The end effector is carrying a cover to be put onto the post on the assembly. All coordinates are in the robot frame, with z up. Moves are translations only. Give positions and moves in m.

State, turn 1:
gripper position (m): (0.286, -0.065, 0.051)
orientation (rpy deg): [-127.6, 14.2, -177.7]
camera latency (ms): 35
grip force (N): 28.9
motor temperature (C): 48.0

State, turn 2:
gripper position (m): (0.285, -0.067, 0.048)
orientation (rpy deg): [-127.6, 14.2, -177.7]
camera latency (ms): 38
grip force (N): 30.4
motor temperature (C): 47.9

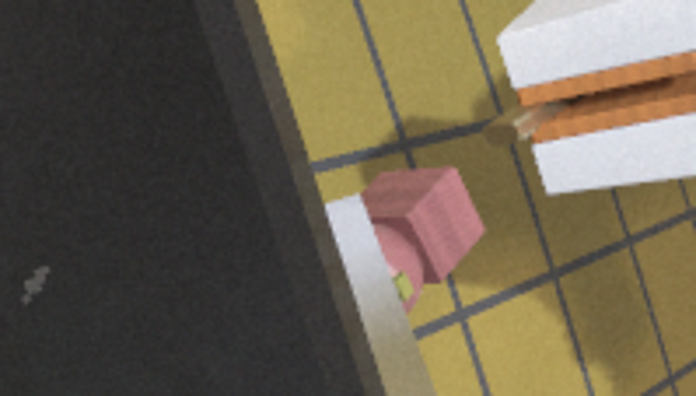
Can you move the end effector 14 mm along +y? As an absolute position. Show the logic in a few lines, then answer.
Now at (0.285, -0.067, 0.048)
Move by (0.000, 0.014, 0.000)
x: 0.285 + 0.000 = 0.285
y: -0.067 + 0.014 = -0.053
z: 0.048 + 0.000 = 0.048
=> (0.285, -0.053, 0.048)
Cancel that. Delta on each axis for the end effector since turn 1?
(-0.001, -0.002, -0.003)
